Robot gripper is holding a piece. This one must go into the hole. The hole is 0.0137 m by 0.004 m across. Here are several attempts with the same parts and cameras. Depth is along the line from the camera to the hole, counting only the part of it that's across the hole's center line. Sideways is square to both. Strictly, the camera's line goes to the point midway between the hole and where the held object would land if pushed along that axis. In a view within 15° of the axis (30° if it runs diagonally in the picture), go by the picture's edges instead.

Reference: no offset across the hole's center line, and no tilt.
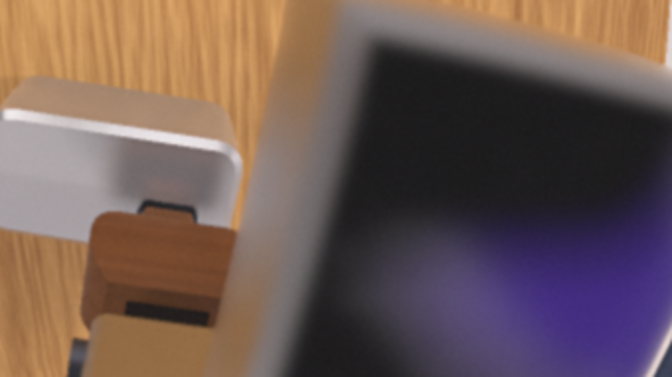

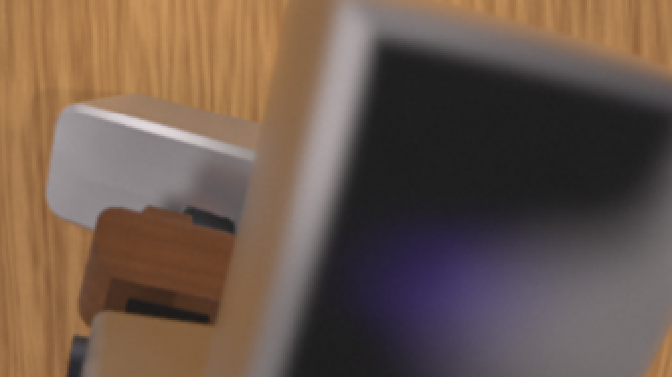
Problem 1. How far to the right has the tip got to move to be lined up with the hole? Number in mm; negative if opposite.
8.5
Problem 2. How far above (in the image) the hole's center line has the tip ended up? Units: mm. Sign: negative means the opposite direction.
1.2
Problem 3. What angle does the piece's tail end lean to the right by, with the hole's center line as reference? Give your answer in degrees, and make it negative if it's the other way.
23

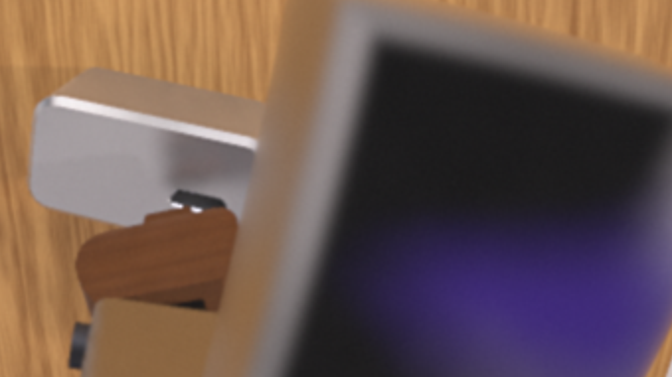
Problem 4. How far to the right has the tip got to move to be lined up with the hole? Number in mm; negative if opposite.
5.2
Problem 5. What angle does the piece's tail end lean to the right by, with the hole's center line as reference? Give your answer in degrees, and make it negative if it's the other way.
10

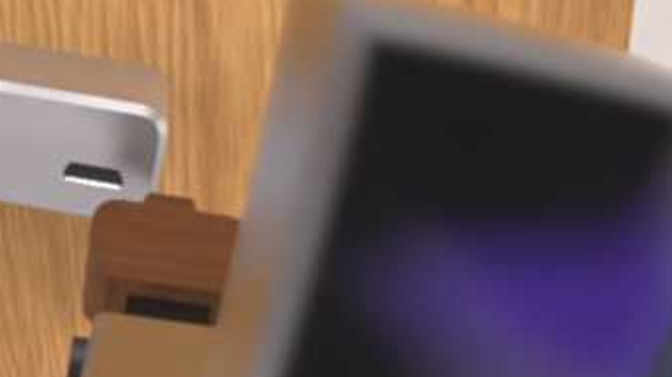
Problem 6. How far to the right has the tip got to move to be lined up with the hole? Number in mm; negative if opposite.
-17.7
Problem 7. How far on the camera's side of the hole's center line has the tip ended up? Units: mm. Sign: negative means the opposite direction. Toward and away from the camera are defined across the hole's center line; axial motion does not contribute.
-1.1
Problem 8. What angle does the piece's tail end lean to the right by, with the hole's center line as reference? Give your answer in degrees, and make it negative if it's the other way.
0

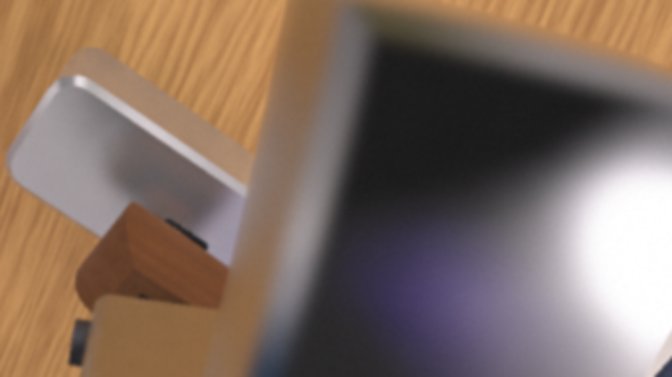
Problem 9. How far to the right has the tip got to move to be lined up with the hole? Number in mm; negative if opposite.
3.4
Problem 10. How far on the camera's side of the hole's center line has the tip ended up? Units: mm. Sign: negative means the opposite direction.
2.4
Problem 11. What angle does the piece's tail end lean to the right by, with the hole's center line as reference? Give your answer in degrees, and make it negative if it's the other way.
0
